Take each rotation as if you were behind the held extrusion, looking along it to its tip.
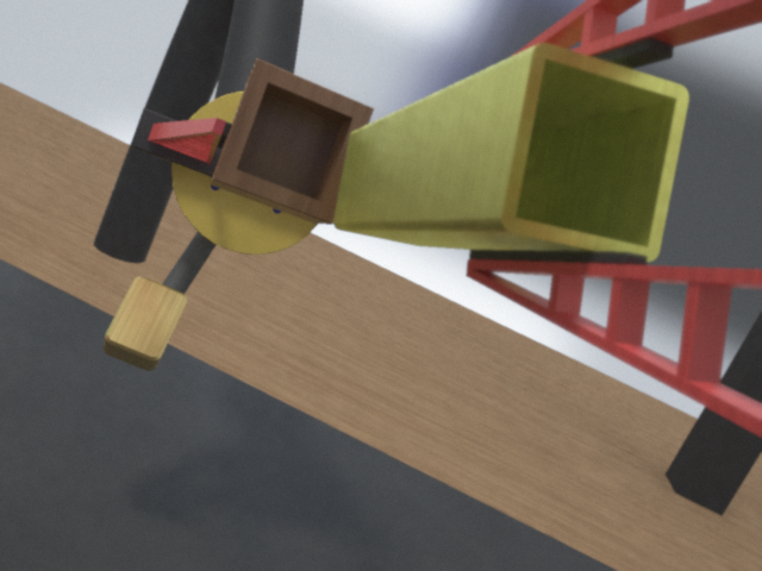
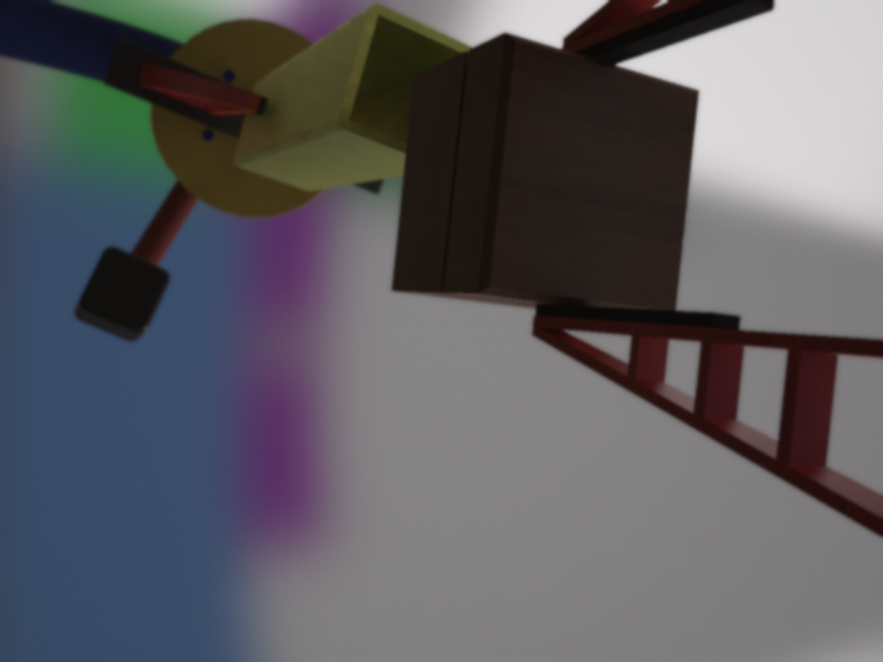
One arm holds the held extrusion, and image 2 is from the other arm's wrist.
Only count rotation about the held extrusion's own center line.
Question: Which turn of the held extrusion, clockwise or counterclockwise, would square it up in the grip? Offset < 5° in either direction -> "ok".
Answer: ok
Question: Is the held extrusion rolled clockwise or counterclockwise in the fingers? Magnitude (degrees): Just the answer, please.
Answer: Clockwise, 3°
